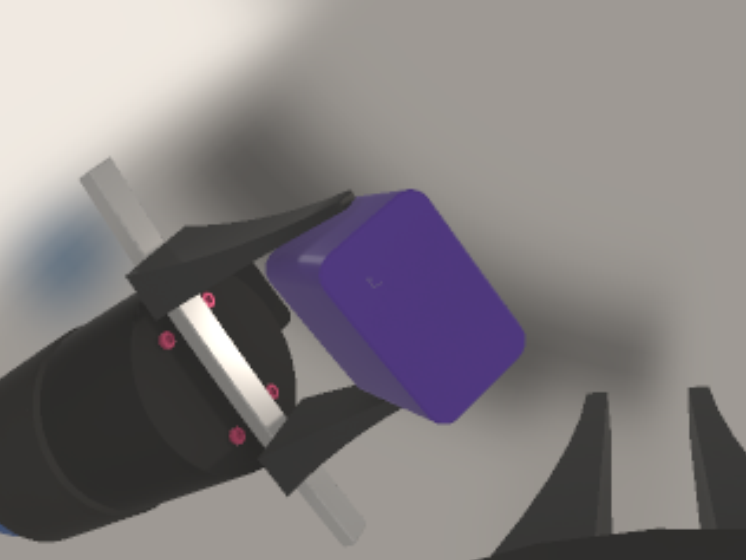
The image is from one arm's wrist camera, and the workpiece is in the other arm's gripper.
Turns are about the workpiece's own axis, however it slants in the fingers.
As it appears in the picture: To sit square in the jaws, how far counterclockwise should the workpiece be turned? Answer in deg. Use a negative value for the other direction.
-6
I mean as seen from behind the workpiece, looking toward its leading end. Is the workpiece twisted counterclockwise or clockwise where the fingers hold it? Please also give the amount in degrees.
clockwise, 6°
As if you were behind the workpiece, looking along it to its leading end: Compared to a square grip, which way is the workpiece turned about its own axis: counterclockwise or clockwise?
clockwise
